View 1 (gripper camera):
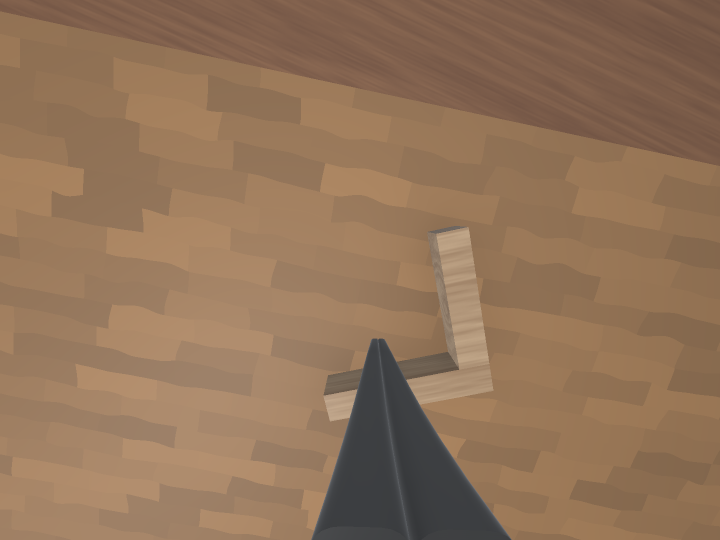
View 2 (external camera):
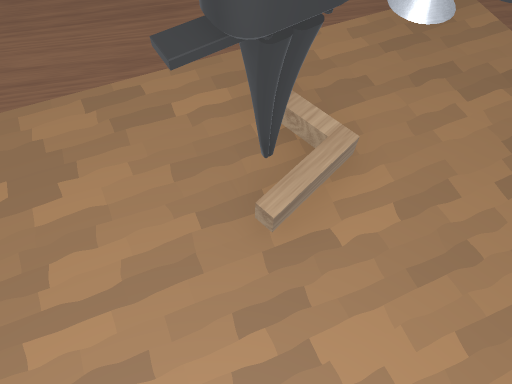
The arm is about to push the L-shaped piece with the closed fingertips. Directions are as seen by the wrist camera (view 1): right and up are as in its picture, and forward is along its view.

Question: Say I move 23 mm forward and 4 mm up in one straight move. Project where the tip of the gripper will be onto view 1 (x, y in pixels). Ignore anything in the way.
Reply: (376, 327)

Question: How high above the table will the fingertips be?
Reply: -6 mm

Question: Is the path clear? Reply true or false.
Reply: false
